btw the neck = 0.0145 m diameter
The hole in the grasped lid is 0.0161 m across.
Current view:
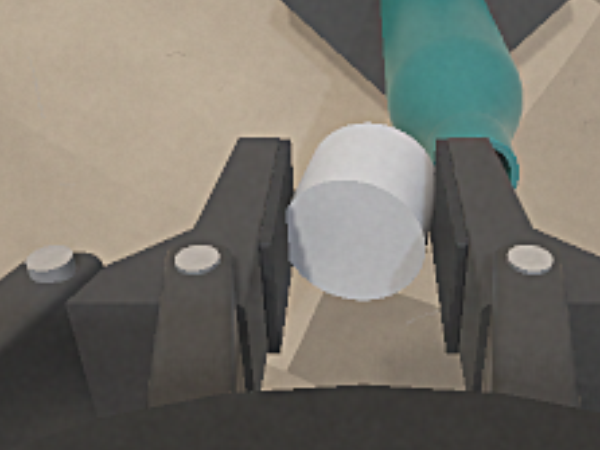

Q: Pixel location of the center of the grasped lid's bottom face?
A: [373, 180]
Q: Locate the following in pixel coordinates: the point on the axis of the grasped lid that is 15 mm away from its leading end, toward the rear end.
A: [354, 236]
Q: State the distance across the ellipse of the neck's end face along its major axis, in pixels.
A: 91 px
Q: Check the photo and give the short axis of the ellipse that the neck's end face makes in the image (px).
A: 77 px
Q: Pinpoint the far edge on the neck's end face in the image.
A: [478, 215]
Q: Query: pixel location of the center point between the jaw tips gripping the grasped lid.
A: [363, 188]
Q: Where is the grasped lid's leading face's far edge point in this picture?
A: [382, 233]
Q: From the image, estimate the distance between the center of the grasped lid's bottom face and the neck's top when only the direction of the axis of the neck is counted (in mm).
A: 3.9 mm
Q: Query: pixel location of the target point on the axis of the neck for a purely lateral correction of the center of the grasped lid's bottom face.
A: [477, 190]
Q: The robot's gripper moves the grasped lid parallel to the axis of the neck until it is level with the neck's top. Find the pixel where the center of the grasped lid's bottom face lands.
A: [372, 168]
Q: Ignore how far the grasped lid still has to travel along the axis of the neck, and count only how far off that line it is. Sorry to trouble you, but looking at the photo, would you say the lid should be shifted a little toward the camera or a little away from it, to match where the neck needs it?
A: away
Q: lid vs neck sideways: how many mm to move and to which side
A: 15.8 mm, right
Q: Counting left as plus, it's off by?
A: 15.8 mm
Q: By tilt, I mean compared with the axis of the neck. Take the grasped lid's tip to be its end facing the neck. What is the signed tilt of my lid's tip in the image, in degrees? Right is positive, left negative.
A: 11°
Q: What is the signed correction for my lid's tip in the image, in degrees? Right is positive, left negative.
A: -11°
